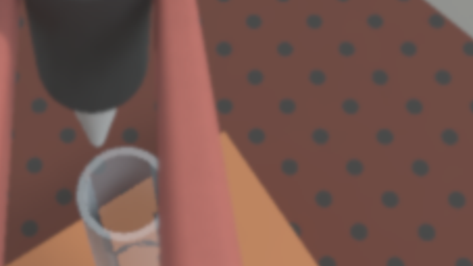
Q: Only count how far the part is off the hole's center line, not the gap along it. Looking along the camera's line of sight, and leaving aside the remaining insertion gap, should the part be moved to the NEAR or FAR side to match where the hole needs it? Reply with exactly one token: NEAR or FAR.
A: NEAR
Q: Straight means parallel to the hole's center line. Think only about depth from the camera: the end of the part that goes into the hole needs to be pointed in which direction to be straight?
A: Toward the camera
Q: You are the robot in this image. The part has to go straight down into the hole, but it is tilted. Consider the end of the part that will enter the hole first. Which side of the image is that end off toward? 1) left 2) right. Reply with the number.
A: 1
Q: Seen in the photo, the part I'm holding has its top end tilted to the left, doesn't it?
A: No
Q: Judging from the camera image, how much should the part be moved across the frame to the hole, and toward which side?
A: 3 mm toward the right
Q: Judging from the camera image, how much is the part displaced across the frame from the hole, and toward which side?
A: 3 mm toward the left
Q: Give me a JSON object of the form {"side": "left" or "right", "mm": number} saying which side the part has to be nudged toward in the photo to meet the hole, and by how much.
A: {"side": "right", "mm": 3}
